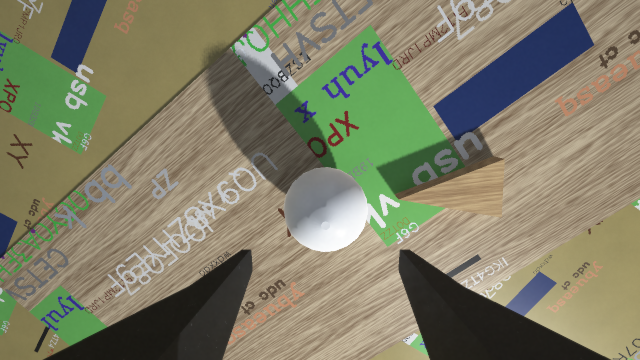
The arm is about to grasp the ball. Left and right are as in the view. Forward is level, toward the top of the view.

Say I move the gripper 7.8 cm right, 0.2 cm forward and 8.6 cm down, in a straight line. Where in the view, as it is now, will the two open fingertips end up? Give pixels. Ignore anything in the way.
(380, 199) and (471, 199)

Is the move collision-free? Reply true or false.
false

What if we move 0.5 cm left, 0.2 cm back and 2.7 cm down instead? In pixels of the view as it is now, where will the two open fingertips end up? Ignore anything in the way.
(255, 237) and (377, 237)

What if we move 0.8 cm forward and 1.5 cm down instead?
(259, 231) and (393, 231)

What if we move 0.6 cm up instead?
(248, 266) and (402, 266)

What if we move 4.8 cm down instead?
(271, 220) and (379, 220)
